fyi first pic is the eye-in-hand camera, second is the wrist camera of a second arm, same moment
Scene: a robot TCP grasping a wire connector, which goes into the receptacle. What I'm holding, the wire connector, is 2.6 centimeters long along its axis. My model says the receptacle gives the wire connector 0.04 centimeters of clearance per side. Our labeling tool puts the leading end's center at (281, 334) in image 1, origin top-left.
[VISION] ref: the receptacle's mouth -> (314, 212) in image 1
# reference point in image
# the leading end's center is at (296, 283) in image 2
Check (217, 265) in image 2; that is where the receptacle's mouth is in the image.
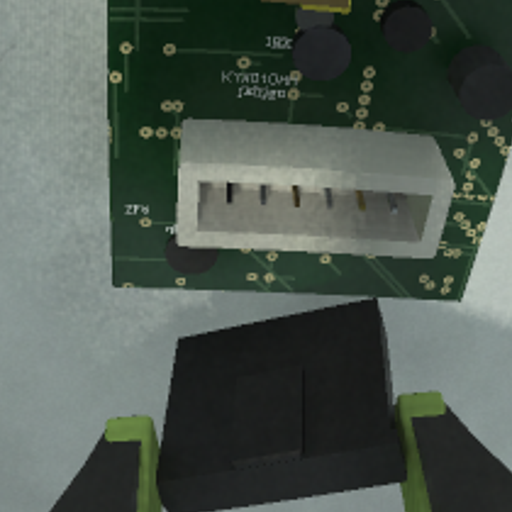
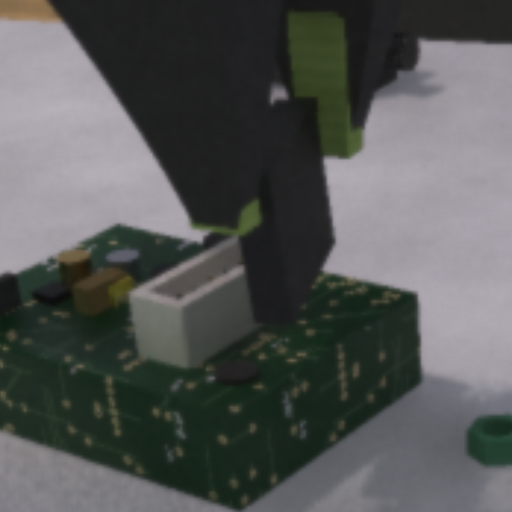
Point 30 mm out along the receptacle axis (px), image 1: (345, 389)
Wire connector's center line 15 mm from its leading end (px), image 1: (279, 414)
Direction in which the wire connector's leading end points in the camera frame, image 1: [0.03, -0.72, 0.69]
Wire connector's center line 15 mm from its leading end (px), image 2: (282, 198)
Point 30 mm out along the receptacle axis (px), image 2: (195, 91)
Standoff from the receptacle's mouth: 1.4 mm
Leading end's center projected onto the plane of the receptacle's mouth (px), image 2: (297, 290)
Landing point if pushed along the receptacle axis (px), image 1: (280, 327)
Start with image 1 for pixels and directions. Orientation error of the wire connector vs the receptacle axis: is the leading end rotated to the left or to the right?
Right
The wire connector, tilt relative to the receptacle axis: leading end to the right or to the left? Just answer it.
Right
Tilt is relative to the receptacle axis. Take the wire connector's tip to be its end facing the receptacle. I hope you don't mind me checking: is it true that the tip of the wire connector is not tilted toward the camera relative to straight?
Yes
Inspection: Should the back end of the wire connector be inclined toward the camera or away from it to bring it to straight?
The back end should be inclined 1.7° away from the camera.
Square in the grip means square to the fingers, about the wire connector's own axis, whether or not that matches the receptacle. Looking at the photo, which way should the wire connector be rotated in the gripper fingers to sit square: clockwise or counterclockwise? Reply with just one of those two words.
clockwise
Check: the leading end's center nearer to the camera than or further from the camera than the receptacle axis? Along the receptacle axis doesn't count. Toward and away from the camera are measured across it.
Further
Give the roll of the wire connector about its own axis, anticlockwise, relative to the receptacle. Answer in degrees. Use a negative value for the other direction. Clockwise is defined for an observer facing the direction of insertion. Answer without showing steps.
+22.4
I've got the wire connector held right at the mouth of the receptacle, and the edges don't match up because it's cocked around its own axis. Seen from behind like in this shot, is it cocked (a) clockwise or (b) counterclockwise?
b
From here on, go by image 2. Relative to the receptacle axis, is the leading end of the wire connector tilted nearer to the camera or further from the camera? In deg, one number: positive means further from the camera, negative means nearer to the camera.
+3.4
